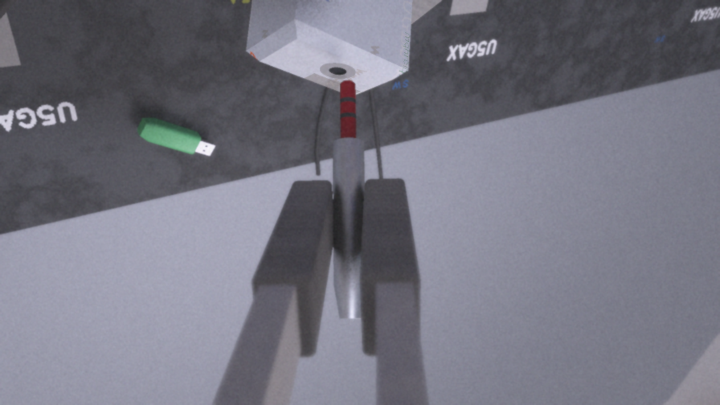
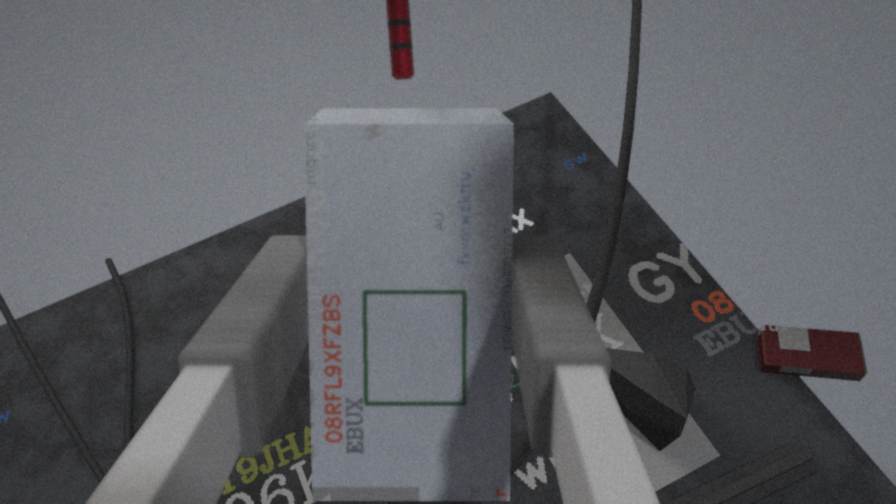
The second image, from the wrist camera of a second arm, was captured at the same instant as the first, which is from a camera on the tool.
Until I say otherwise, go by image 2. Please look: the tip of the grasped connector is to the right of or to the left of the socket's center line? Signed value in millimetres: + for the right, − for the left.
0.4
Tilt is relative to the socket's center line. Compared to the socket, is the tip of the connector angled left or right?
Right.
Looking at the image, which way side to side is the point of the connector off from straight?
Right
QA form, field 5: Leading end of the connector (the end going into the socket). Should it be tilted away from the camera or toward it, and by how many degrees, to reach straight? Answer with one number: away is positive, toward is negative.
-3°
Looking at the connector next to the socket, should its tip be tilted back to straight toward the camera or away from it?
Its tip should be tilted back toward the camera.
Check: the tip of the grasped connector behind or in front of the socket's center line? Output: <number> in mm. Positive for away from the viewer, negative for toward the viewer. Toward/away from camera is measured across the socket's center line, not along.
-5.3
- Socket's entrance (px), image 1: (337, 70)
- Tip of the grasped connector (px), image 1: (347, 82)
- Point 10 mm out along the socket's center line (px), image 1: (334, 111)
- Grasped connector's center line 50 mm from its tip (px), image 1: (350, 312)
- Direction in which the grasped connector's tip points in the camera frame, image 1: [-0.02, -0.98, 0.20]
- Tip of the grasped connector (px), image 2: (403, 79)
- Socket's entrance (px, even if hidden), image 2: (400, 112)
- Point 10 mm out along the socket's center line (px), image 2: (400, 48)
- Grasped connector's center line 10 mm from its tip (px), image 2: (398, 11)
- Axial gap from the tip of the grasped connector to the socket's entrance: 4.6 mm
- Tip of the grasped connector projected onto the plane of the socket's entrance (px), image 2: (403, 109)
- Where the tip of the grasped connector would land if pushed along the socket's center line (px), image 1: (349, 62)
